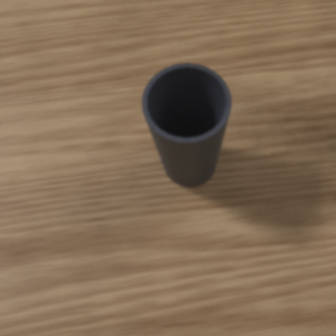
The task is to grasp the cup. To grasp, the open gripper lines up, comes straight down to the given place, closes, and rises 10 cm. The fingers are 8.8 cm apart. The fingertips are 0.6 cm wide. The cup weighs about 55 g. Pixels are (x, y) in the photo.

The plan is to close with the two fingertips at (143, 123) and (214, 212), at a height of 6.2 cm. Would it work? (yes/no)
no
